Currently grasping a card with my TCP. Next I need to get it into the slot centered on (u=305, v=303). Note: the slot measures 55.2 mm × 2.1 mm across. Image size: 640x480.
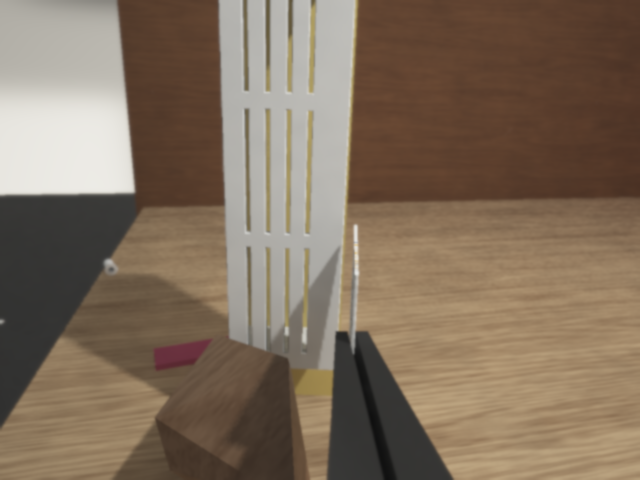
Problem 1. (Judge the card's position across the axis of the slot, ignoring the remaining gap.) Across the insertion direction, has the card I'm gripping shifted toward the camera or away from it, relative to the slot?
It has shifted toward the camera.
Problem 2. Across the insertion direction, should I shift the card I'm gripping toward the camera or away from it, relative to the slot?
I should shift it away from the camera.
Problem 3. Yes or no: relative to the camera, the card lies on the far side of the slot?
No
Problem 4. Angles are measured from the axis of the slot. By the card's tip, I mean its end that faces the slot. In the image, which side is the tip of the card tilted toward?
Right
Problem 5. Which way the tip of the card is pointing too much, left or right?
It points too much to the right.
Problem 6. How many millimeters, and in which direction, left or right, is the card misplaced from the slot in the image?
22 mm, right
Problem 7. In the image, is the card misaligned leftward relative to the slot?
No
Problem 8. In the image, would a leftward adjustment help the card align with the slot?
Yes
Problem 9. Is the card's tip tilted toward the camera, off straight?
No.
